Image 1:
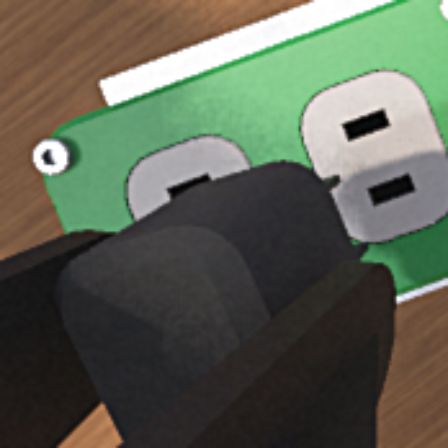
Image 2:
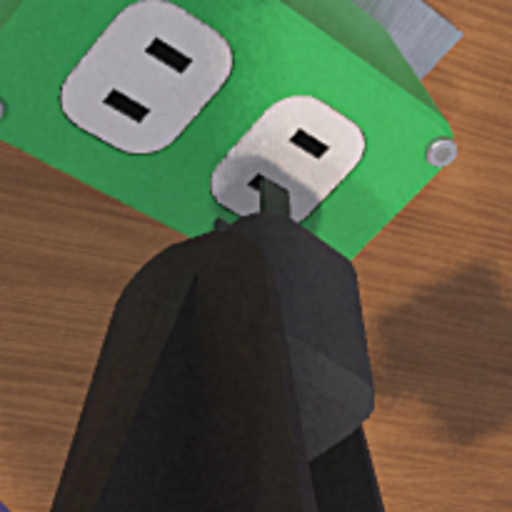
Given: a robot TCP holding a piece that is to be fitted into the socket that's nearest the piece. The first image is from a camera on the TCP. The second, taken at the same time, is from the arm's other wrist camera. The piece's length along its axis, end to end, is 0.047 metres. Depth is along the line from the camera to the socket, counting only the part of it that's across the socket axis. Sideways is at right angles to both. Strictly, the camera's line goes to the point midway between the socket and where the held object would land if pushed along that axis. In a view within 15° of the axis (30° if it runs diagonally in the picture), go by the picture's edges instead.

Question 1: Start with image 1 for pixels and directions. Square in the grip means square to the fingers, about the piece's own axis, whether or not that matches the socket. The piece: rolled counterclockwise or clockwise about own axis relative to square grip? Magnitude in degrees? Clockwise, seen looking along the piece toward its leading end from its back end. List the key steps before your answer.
Across its leading end, its midline runs from (322,178) to (354,252)
Square in the fingers, that would run from (339,176) to (338,253)
So it's rolled about 24° counterclockwise
Answer: 24° counterclockwise
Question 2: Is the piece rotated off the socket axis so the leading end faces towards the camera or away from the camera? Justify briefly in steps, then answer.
If it were straight, the piece would be seen about 25° from end-on
It's seen about 32° from end-on
Its back end leans 32 - 25 = 7° away from the camera, so its leading end points towards the camera
Answer: towards
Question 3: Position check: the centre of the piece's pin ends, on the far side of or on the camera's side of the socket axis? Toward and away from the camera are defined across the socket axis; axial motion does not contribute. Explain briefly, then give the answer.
Image 1: leading end at (338,215), socket at (378,157)
Image 2: leading end at (251,206), socket at (288,166)
Let g be the gap along the axis, d the offset away from image 1's camera, and s the offset downward in image 1
s ≈ 5.2 mm
In image 1 it looks 10.3 mm out along the axis: 0.36 g + 0.93 d - 0.04 s = 10.3
In image 2 it looks 4.8 mm out along the axis: 0.62 g - 0.56 d + 0.55 s = 4.8
Solving: g = 9.9 mm, d = 7.5 mm
Answer: far side
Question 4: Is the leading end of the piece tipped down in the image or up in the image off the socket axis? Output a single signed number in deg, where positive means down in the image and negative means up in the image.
-6
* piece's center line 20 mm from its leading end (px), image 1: (281,268)
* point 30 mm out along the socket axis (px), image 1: (311,193)
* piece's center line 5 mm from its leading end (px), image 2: (251,225)
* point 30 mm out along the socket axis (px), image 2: (323,273)
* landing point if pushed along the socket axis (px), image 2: (243,174)
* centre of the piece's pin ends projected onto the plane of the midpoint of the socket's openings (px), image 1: (359,202)
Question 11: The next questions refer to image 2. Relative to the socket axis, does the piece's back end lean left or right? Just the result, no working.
left
